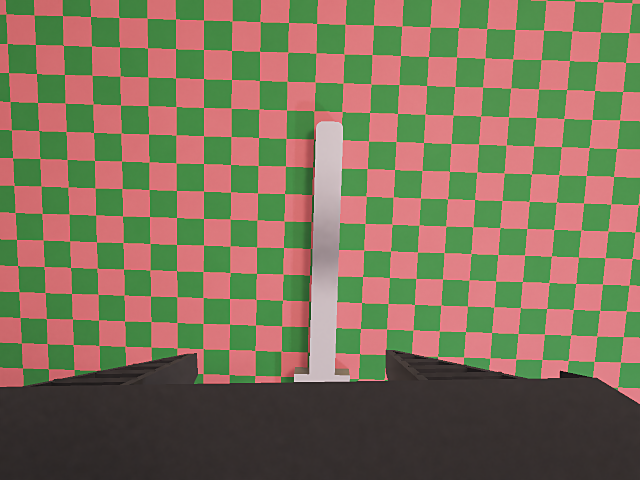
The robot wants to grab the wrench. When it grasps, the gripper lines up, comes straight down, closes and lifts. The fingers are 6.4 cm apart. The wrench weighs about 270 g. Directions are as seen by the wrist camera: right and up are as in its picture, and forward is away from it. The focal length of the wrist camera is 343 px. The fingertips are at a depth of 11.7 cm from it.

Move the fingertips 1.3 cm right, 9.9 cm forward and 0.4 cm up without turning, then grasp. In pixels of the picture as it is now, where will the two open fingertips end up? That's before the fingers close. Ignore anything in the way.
(275, 301) and (376, 299)

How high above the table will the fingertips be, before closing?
0.9 cm

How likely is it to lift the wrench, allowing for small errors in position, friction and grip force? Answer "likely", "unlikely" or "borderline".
borderline

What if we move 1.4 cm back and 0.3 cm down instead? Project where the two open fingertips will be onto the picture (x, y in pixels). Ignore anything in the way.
(180, 389) and (394, 385)

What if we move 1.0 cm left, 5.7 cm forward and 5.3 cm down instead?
(218, 427) and (344, 426)

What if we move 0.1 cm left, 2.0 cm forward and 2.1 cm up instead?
(212, 294) and (372, 291)

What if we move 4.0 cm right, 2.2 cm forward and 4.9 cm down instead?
(316, 464) and (474, 462)
